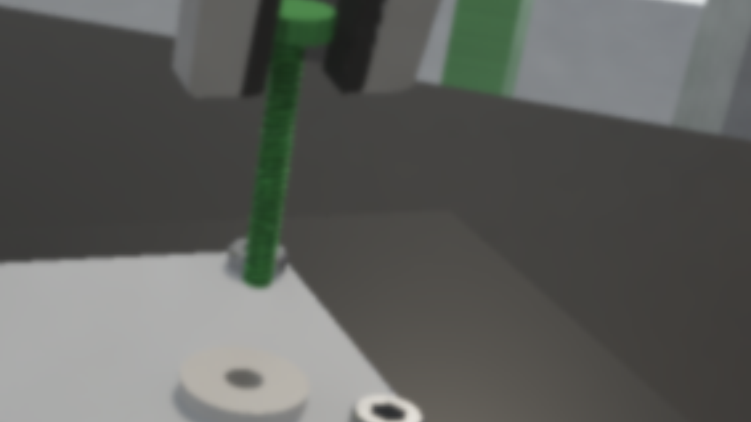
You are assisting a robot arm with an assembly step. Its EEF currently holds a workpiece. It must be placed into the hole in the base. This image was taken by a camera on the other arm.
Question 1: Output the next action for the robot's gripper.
It's lined up and straight, so slide it straight in.

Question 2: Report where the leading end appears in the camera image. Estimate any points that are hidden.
x=256, y=282

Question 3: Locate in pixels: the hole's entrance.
x=244, y=378

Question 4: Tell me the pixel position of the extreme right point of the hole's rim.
x=264, y=381

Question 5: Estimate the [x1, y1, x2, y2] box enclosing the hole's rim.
[224, 368, 264, 389]

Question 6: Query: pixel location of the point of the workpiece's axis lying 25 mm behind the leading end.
x=292, y=21

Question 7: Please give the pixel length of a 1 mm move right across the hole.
10.4

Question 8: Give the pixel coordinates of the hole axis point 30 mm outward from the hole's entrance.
x=284, y=82

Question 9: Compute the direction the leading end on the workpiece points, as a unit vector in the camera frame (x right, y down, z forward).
[-0.07, 0.88, 0.46]

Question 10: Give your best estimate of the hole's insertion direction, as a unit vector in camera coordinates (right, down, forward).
[-0.07, 0.88, 0.46]

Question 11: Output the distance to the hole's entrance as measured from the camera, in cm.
13.5 cm

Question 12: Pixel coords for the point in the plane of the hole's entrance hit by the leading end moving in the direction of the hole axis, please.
x=243, y=378

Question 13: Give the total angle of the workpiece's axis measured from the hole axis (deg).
0 deg
